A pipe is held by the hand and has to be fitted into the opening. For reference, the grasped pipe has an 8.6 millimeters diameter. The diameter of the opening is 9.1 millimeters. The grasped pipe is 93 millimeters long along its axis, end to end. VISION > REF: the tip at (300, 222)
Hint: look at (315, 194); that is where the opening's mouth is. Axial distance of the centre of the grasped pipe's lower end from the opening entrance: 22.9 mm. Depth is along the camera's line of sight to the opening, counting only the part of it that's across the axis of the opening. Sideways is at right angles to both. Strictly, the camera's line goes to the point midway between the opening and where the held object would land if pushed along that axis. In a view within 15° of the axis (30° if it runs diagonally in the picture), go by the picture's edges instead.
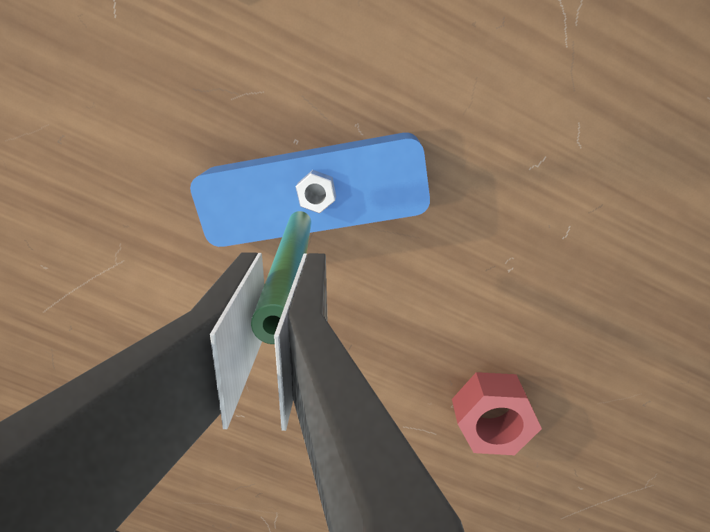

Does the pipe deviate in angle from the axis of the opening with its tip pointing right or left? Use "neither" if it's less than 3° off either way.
neither
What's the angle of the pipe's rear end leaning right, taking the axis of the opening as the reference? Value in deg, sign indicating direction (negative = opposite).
2
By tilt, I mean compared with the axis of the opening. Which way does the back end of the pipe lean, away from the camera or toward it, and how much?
Toward the camera, 7 degrees.
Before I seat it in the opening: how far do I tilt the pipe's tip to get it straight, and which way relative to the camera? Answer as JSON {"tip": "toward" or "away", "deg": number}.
{"tip": "toward", "deg": 7}
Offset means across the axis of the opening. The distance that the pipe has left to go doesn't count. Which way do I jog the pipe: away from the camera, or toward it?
toward
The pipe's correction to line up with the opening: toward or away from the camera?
Toward
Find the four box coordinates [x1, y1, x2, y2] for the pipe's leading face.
[288, 211, 311, 233]
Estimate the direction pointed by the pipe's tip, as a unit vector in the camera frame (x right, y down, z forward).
[-0.05, -0.29, 0.96]
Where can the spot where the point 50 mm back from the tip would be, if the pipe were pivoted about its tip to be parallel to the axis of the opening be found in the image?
(275, 277)
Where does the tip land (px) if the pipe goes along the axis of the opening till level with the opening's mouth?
(307, 205)
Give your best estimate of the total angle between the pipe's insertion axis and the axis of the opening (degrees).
8°
